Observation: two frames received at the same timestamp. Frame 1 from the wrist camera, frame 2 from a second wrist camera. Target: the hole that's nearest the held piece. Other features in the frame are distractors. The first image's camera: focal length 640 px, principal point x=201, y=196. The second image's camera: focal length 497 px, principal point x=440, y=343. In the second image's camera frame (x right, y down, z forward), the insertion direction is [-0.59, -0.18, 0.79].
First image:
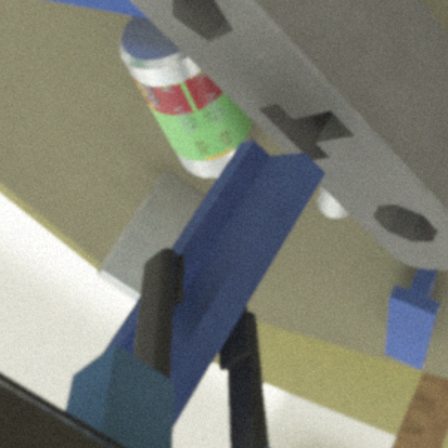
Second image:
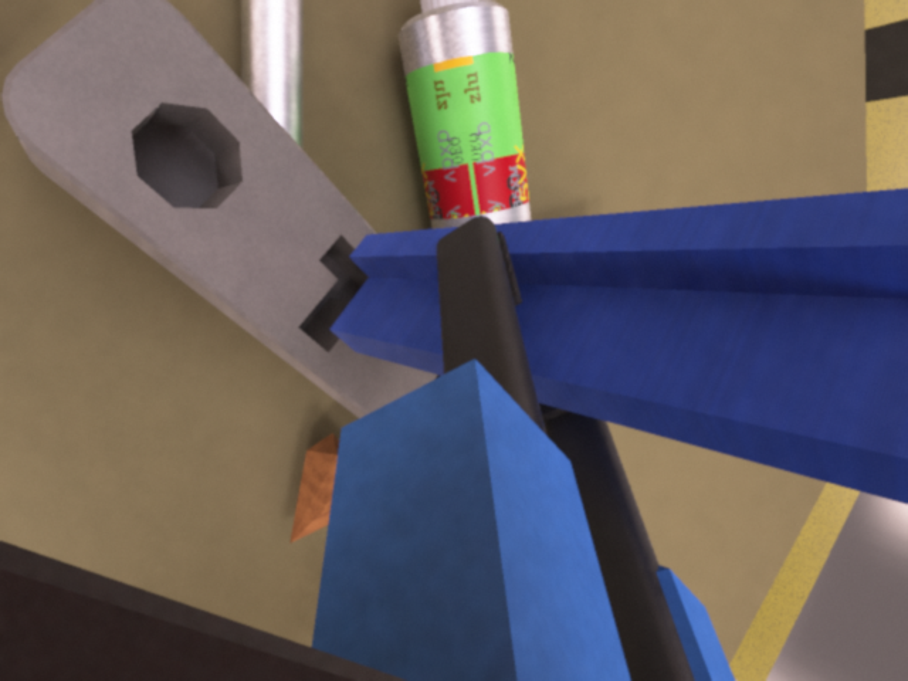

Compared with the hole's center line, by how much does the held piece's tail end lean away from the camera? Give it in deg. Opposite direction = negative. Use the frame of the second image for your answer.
2
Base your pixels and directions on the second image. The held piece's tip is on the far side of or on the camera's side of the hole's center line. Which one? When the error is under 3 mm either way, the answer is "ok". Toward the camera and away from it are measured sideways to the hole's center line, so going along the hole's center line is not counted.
ok
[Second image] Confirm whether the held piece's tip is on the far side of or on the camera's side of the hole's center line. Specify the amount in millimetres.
far side, 0.6 mm
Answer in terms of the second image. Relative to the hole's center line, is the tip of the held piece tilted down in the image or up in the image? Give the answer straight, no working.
down
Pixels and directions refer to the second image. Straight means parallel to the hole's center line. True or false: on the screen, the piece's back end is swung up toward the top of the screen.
True
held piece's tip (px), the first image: x=289, y=164
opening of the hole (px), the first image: x=312, y=129
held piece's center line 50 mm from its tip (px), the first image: x=185, y=331
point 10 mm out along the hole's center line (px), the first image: x=295, y=159
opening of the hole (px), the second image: x=343, y=303
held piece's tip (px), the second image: x=370, y=303
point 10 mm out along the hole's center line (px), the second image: x=363, y=308
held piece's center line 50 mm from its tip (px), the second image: x=556, y=325
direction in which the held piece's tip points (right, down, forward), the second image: [-0.63, -0.12, 0.77]
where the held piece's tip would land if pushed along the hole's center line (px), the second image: x=347, y=297
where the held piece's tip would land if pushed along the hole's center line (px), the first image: x=308, y=130
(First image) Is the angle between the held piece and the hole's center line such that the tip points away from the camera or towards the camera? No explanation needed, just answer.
towards
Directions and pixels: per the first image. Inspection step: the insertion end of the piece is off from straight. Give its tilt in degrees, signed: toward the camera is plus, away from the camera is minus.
4°
